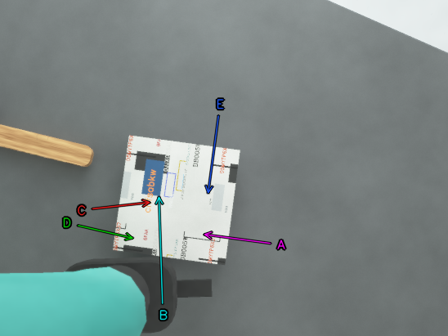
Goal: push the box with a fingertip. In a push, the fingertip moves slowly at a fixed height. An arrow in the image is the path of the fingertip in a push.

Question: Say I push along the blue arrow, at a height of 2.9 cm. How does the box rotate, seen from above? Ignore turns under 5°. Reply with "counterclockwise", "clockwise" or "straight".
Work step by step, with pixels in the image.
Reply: The push goes from [218, 115] to [208, 192].
In the image, it goes mostly down.
The center of mass is at [177, 201].
The push's line passes right of the center of mass.
Pushing down, right of the center of mass, turns it clockwise.
Answer: clockwise
